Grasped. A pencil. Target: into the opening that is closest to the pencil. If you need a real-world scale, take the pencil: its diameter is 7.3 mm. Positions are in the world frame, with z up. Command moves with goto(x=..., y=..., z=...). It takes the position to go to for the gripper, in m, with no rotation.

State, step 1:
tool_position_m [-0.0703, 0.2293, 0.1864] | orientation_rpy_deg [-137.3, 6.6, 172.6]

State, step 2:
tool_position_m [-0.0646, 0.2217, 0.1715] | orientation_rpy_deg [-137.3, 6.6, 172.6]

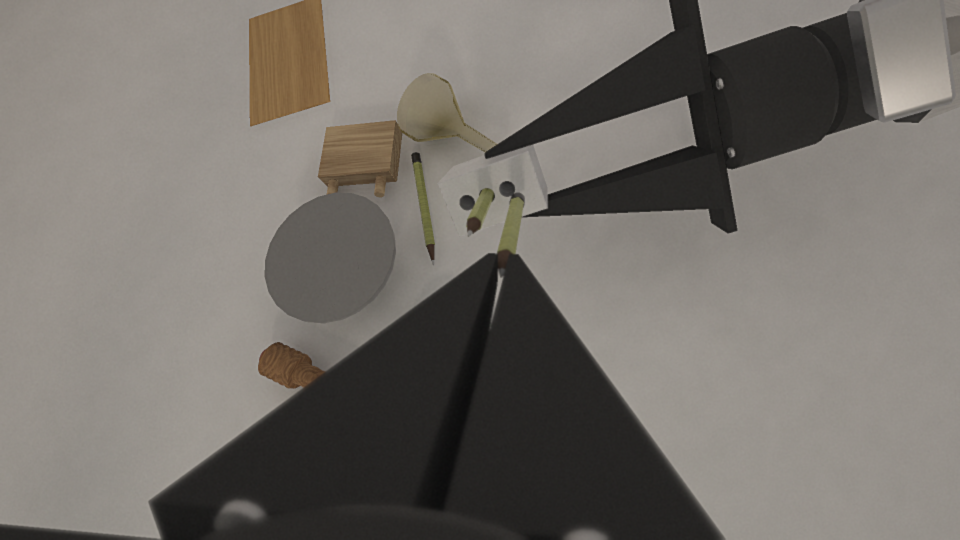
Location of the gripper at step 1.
[-0.0703, 0.2293, 0.1864]
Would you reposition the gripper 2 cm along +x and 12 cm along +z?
goto(x=-0.0446, y=0.2217, z=0.2915)
